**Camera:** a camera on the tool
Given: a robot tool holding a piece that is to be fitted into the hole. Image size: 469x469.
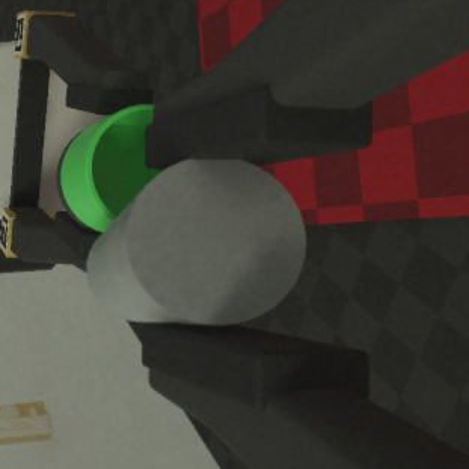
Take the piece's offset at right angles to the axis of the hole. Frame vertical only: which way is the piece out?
Toward the bottom
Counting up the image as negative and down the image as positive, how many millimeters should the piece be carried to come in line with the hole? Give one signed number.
-24 mm
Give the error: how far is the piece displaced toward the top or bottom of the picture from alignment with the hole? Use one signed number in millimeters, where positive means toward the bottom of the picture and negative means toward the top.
+24 mm
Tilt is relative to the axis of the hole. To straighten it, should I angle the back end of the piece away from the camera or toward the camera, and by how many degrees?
Away from the camera, 12 degrees
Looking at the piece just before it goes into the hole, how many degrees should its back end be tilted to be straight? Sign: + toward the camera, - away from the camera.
-12°
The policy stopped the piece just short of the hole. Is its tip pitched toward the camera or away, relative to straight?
Its tip is pitched away from the camera.
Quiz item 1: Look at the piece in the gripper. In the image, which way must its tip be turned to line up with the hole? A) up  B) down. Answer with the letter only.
A
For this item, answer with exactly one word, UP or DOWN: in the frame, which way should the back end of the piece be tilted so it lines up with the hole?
DOWN
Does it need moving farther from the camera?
Yes.
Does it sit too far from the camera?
No.
